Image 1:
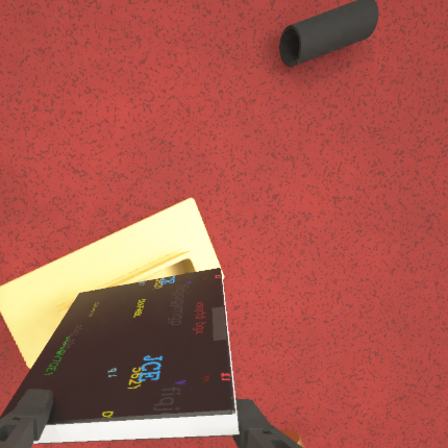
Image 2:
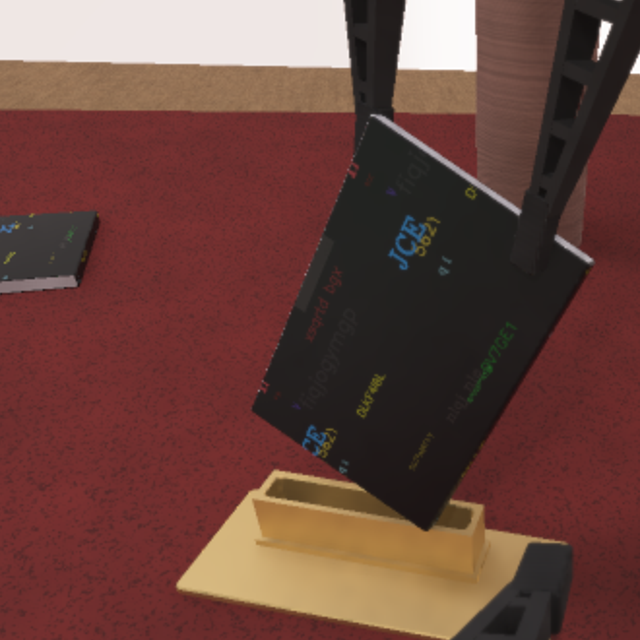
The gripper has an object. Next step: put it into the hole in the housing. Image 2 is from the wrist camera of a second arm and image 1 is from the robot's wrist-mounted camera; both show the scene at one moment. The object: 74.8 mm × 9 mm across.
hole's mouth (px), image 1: (131, 295)
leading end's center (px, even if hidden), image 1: (146, 288)
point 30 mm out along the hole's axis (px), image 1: (142, 298)
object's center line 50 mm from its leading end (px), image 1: (132, 335)
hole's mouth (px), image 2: (369, 501)
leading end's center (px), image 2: (344, 467)
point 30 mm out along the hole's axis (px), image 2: (359, 437)
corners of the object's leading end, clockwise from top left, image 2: (250, 410), (265, 404), (435, 522), (426, 532)
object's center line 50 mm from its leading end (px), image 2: (402, 353)
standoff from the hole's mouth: 16.8 mm
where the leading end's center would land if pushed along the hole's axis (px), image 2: (350, 502)
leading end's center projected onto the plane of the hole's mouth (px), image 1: (140, 287)
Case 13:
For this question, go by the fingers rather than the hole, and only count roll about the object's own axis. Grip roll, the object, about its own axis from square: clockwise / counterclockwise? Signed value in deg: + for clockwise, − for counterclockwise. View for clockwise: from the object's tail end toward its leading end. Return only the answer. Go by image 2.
-15
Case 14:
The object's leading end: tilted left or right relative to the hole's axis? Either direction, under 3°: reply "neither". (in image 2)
left
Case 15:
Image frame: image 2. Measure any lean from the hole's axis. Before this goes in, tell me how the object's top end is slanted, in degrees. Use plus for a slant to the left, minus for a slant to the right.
-28°
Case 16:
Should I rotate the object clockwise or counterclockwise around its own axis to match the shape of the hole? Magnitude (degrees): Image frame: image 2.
counterclockwise, 10°
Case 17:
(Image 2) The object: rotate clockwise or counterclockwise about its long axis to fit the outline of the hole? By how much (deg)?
counterclockwise, 10°
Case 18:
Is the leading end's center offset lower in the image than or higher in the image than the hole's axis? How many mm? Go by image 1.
higher, 4.4 mm
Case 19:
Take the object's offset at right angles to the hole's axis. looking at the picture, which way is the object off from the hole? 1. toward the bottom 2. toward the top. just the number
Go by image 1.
2
